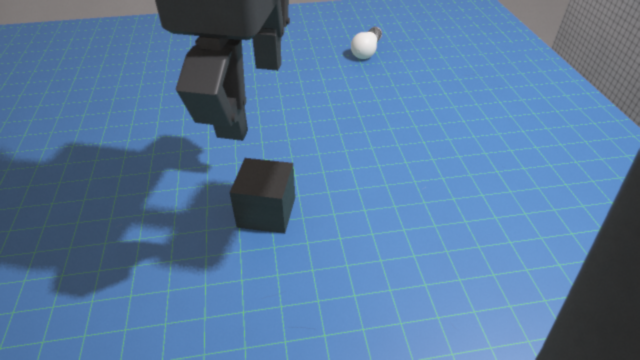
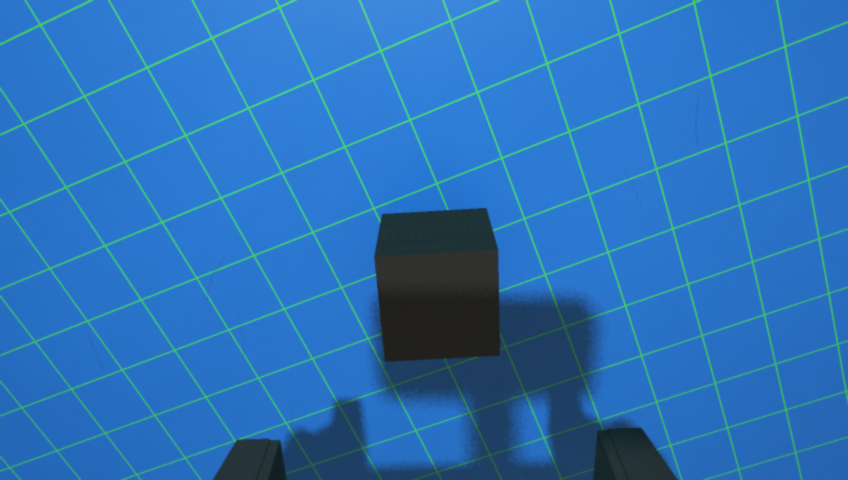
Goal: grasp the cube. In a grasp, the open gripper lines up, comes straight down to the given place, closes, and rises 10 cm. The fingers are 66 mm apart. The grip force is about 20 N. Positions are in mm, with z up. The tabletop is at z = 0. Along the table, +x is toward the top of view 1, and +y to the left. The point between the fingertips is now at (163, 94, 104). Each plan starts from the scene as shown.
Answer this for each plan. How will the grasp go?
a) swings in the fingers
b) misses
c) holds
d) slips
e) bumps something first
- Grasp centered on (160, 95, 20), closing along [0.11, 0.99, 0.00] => c
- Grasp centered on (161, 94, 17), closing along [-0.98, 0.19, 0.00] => c
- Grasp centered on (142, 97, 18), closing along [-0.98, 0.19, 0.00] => e
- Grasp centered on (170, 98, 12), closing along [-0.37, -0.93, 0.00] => c
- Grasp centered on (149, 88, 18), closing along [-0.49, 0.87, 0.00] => d
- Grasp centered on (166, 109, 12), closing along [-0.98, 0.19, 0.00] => c
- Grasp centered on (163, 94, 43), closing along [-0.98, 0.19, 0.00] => b
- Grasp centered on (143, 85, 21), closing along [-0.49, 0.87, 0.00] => d
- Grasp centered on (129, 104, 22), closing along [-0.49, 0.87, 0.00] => e
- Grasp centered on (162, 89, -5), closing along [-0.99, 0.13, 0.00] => e
